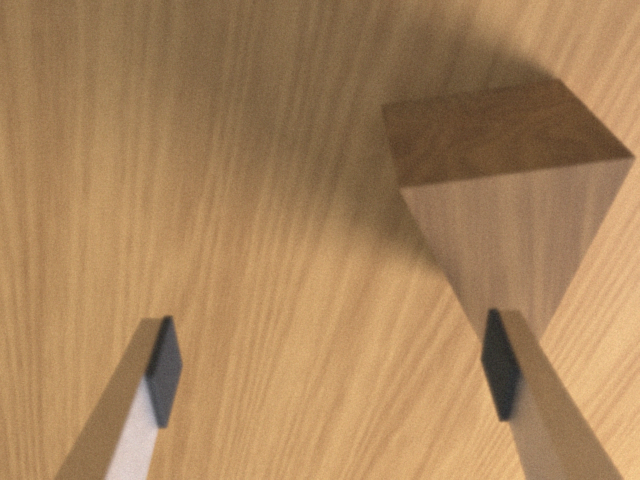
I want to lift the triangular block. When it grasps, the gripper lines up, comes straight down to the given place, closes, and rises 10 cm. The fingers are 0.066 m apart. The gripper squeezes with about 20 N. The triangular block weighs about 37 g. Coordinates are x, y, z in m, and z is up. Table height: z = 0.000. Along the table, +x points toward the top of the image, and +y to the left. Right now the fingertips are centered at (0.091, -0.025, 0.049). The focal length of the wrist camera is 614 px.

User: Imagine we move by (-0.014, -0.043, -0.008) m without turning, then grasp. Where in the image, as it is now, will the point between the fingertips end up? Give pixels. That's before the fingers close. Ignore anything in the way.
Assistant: (507, 356)

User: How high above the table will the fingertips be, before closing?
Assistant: 0.041 m

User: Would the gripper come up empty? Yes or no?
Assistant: No

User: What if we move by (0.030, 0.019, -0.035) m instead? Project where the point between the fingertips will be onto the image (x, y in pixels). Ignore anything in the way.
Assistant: (249, 140)

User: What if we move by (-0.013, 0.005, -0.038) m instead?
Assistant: (309, 277)
